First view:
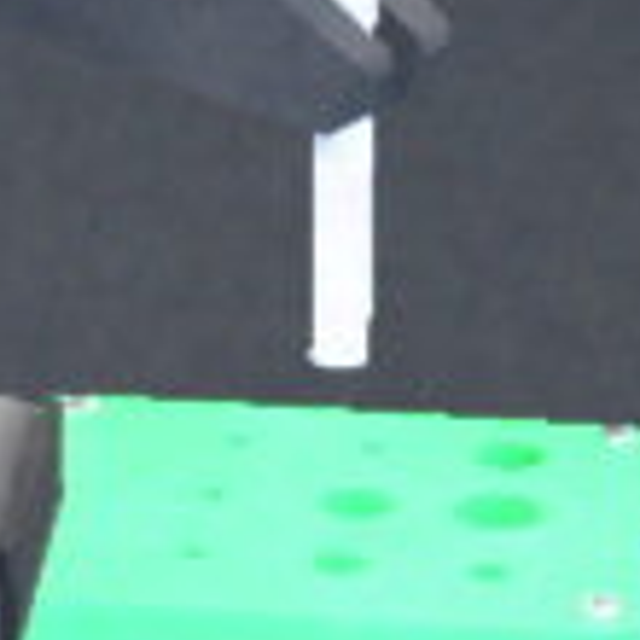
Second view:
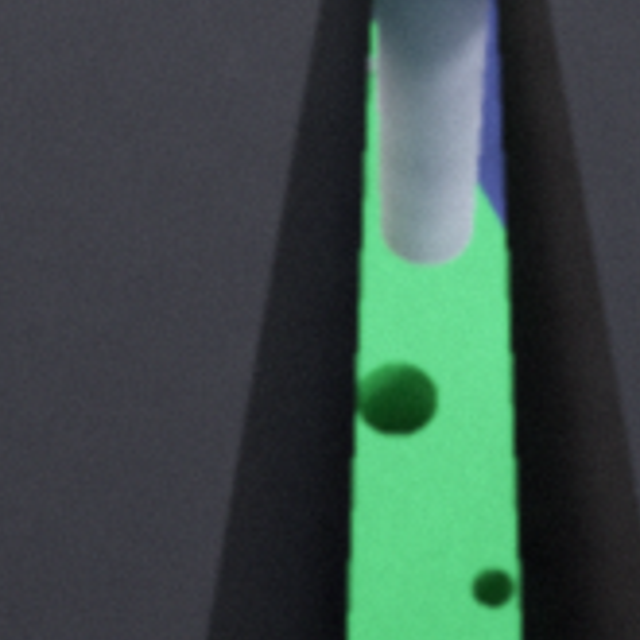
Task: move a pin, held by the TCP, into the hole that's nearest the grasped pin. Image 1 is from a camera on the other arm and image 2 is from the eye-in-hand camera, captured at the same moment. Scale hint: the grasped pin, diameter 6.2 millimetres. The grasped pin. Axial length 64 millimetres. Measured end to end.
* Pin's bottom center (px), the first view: [339, 356]
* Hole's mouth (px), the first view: [337, 562]
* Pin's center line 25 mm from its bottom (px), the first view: [343, 145]
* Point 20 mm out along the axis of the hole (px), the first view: [340, 405]
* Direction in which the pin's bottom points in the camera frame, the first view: [-0.02, 0.92, 0.40]
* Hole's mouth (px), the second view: [397, 399]
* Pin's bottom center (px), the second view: [426, 225]
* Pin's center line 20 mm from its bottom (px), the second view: [430, 55]
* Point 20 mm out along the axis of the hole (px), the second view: [391, 290]
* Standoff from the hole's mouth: 27 mm
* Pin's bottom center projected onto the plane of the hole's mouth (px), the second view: [427, 384]
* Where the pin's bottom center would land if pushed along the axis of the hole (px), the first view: [336, 572]

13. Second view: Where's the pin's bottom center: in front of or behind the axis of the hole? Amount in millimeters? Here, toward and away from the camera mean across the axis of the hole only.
Behind, 1 mm

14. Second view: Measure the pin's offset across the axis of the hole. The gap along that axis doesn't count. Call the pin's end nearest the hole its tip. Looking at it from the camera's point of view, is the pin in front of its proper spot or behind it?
behind

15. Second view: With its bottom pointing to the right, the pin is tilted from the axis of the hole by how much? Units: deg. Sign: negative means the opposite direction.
-1

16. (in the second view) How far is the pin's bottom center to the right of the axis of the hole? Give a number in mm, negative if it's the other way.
2

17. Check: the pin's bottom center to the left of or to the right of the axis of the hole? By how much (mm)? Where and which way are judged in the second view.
Right, 2 mm

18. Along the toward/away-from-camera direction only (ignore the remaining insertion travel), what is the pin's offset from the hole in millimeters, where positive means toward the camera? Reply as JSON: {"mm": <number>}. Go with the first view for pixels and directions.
{"mm": 3}

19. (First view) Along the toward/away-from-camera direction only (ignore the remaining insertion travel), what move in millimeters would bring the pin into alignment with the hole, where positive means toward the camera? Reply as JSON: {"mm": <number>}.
{"mm": -3}
